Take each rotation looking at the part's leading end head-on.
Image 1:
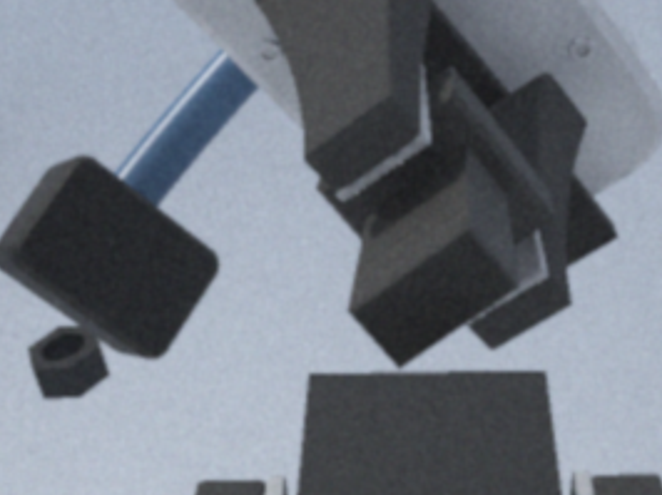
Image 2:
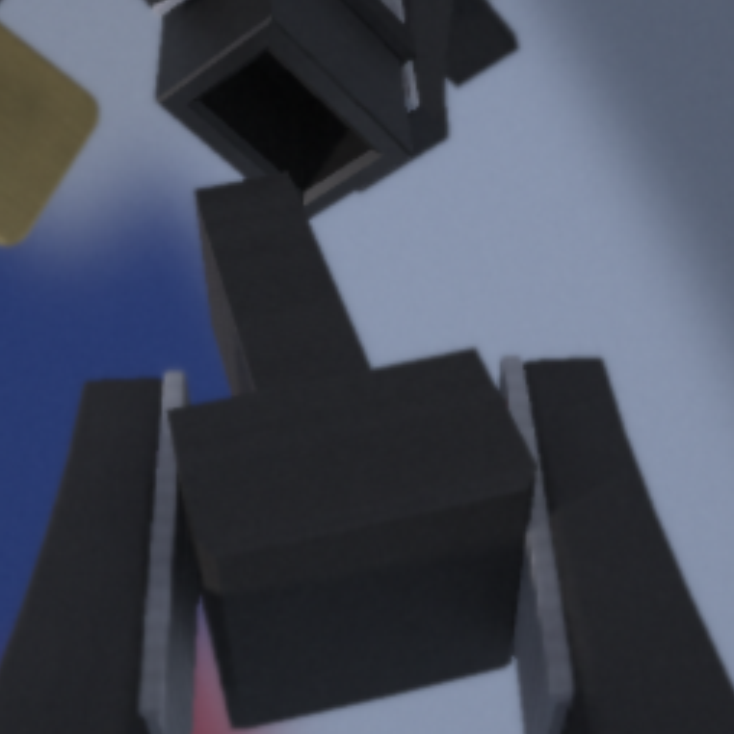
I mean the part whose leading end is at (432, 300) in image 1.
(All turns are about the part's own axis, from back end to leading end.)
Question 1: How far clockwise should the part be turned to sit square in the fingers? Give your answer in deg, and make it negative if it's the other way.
0
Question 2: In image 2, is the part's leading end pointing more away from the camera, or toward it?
away
